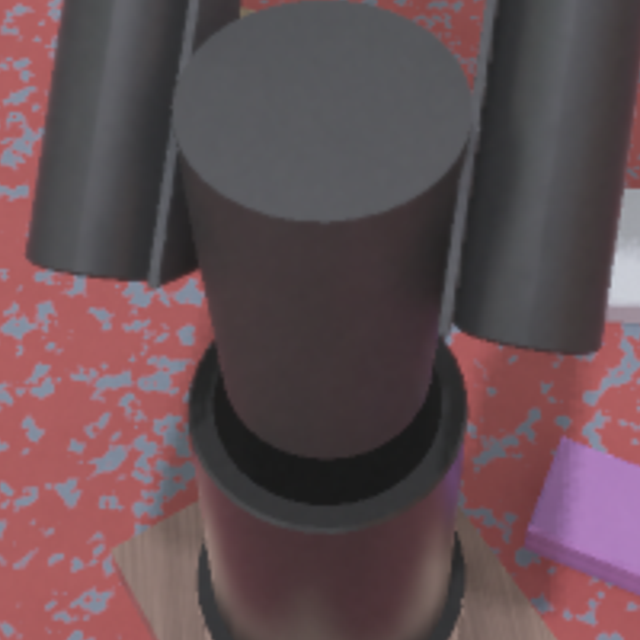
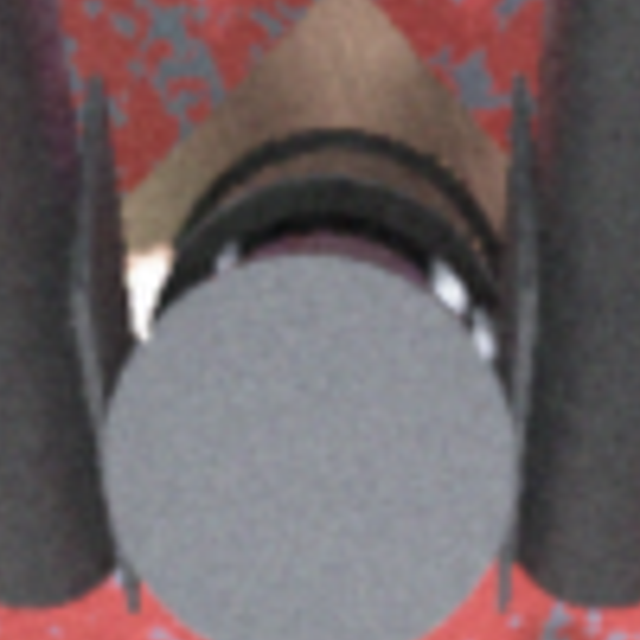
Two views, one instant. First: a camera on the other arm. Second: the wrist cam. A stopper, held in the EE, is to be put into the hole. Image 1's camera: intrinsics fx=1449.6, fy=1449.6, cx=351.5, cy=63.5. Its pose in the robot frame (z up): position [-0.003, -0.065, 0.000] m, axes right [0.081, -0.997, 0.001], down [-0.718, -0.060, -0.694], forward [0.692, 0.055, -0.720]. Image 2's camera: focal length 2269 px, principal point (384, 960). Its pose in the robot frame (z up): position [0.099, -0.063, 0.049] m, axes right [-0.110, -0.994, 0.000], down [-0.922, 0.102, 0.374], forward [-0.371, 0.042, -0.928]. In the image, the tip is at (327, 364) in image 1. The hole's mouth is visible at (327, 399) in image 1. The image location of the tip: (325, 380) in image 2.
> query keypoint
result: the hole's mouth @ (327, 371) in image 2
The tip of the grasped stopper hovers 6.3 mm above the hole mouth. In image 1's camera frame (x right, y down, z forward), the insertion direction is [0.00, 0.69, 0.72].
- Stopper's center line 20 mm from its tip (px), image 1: (325, 244)
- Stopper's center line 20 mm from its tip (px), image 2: (318, 421)
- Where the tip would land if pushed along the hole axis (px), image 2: (327, 369)
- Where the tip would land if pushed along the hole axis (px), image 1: (328, 397)
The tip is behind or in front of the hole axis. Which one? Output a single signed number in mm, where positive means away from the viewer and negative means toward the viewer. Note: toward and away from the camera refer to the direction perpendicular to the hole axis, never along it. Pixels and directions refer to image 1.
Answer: 0
